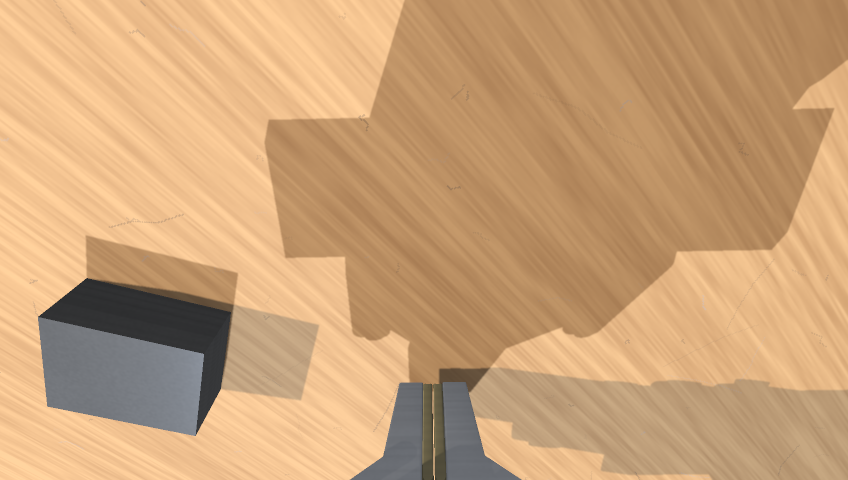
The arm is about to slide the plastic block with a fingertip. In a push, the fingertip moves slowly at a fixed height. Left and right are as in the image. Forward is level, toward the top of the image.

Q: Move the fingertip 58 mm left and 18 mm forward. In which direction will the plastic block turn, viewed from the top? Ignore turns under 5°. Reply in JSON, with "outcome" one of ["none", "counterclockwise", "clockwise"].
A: {"outcome": "counterclockwise"}

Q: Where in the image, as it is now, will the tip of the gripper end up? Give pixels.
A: [147, 339]

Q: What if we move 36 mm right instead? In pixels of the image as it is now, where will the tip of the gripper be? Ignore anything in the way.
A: [596, 405]

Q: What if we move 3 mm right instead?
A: [445, 405]
